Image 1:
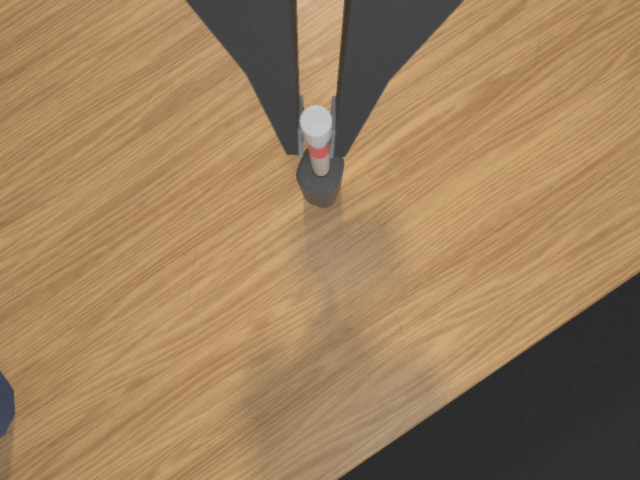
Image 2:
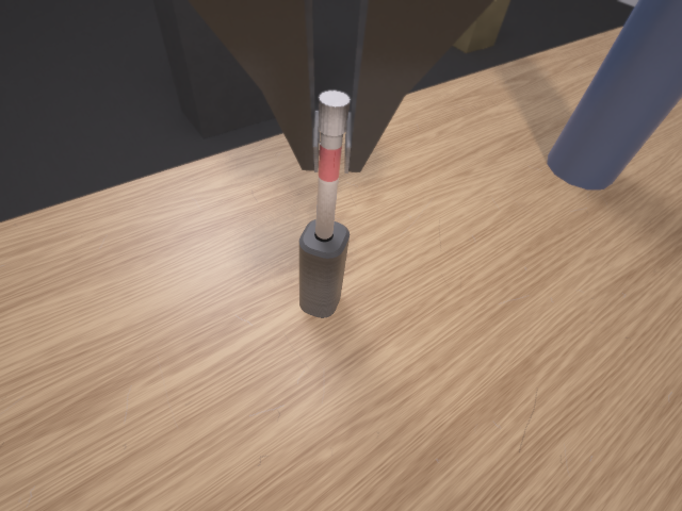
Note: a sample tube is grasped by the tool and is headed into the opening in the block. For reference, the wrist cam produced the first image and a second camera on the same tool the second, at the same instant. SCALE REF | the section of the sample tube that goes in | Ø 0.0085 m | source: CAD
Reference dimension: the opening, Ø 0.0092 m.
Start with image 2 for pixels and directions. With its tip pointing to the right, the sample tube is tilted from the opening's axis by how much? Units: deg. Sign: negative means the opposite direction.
0
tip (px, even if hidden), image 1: x=320, y=168
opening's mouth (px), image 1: x=321, y=168
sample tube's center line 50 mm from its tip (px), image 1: x=317, y=138
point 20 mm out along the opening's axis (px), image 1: x=320, y=159
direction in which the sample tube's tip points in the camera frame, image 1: [0.01, 0.04, 1.00]
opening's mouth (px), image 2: x=324, y=235
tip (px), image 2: x=324, y=233
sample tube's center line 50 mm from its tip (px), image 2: x=330, y=145
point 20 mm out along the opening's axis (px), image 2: x=326, y=204
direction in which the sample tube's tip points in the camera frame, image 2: [-0.09, 0.63, 0.77]
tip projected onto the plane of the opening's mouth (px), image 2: x=324, y=234
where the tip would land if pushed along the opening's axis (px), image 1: x=320, y=168
